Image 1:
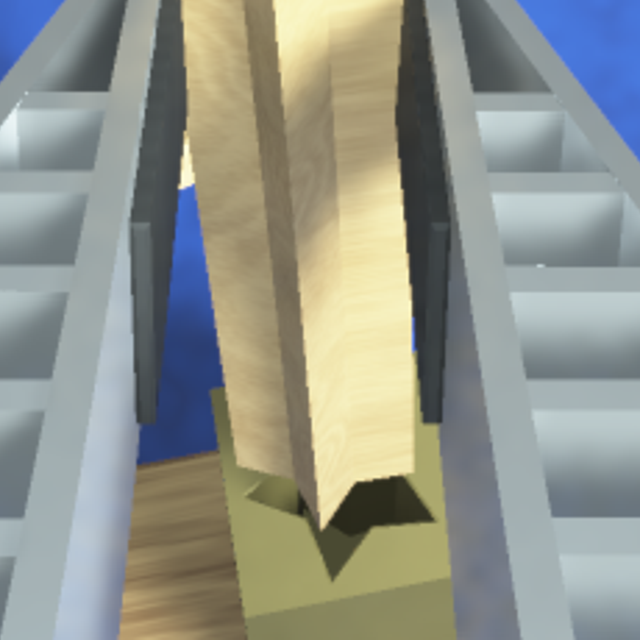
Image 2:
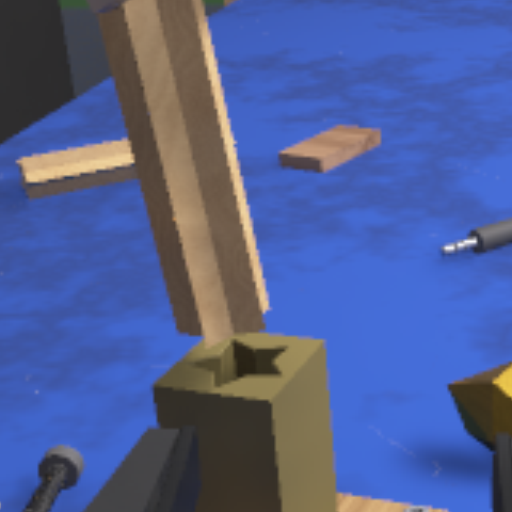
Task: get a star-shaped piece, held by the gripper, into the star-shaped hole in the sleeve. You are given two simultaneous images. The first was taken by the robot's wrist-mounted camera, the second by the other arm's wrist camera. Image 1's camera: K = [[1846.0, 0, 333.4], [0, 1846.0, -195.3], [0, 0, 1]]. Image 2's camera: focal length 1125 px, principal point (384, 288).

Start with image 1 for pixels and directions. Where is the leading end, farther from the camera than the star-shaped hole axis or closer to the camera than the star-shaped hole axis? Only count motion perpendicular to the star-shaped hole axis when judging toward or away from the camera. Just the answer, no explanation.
Farther
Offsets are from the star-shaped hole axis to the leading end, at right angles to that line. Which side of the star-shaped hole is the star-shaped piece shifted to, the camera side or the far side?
The far side, 1 mm.
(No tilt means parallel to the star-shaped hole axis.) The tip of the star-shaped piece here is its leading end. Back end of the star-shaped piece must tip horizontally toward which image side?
Right
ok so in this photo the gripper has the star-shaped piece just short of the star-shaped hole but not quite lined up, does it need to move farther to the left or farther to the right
farther to the right
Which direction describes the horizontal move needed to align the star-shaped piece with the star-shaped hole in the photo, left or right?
Right
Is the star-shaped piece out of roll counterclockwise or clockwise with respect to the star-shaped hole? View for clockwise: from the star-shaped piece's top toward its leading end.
Counterclockwise
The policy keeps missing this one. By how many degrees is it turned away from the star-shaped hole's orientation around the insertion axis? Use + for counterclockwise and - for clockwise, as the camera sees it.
4°
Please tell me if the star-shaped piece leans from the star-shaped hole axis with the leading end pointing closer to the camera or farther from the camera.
Closer
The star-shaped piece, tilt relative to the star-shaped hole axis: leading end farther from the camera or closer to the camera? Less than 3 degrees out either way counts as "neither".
Closer
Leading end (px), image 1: (326, 441)
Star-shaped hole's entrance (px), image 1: (344, 476)
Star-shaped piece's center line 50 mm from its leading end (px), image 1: (304, 158)
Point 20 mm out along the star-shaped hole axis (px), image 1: (344, 405)
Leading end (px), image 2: (227, 326)
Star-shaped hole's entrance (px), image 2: (241, 361)
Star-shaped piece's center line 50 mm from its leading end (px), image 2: (164, 58)
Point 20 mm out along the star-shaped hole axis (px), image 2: (230, 263)
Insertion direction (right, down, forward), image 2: [0.05, 0.92, 0.40]
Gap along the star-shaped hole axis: 8 mm
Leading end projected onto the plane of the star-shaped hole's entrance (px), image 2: (232, 364)
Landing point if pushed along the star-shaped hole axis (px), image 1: (327, 469)
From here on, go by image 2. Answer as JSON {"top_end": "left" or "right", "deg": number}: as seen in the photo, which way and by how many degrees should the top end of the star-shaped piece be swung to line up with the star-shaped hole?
{"top_end": "right", "deg": 6}
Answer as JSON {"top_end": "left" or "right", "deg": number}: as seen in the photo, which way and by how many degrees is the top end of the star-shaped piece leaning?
{"top_end": "left", "deg": 6}
